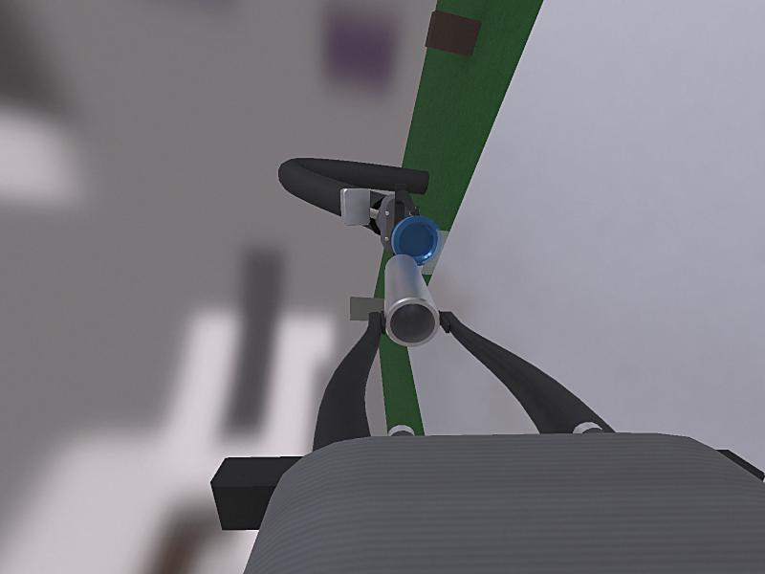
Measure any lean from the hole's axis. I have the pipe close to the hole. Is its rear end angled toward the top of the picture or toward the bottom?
Bottom

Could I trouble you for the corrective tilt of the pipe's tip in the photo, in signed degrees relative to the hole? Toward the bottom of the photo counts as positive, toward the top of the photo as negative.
+5°

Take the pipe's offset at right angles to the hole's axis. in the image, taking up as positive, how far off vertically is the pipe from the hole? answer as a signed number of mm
-26.2 mm

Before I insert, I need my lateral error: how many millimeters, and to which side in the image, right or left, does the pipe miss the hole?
15.2 mm, left

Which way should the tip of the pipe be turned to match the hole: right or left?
Left

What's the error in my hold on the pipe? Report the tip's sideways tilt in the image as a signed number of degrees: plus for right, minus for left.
7°

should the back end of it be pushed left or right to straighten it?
right
